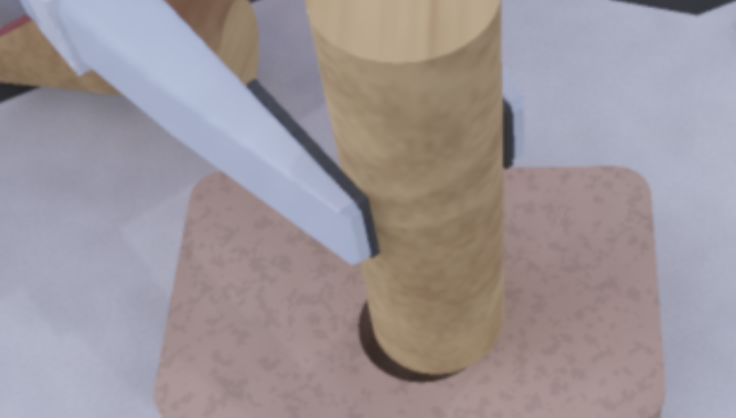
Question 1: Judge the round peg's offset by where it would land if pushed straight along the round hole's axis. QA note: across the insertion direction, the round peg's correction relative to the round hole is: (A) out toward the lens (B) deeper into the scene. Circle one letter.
A

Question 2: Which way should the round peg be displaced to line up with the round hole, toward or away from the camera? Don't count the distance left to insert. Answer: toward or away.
toward

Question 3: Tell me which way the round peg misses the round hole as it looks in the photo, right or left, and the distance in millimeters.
Right, 3 millimeters

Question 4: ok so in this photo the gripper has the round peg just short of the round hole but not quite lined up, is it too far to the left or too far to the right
too far to the right

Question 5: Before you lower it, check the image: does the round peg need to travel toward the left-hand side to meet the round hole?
Yes
